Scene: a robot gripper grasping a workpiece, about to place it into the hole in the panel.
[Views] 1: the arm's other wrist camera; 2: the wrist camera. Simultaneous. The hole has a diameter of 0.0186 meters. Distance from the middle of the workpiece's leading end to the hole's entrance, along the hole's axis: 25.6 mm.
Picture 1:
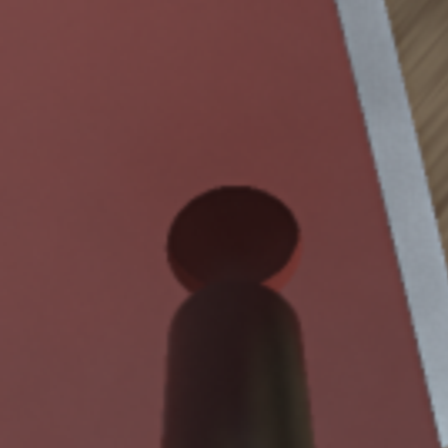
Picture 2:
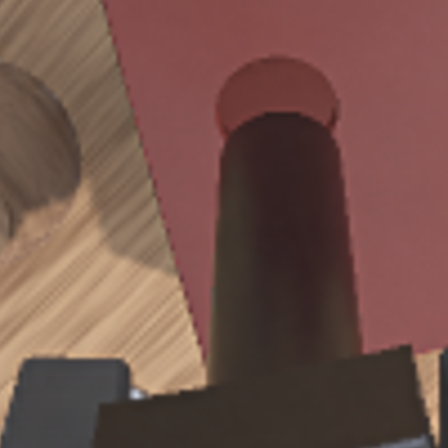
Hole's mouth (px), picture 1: (234, 246)
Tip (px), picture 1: (234, 339)
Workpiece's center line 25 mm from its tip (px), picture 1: (237, 428)
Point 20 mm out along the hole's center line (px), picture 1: (236, 303)
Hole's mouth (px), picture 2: (276, 112)
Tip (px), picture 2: (280, 165)
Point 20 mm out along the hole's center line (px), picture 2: (278, 165)
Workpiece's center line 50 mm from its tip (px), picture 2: (285, 349)
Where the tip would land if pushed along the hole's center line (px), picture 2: (278, 96)
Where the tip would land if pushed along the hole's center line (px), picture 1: (232, 263)
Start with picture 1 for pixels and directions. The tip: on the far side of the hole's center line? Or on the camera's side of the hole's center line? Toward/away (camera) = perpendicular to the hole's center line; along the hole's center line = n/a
Far side
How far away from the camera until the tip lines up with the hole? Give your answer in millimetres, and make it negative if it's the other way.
-3
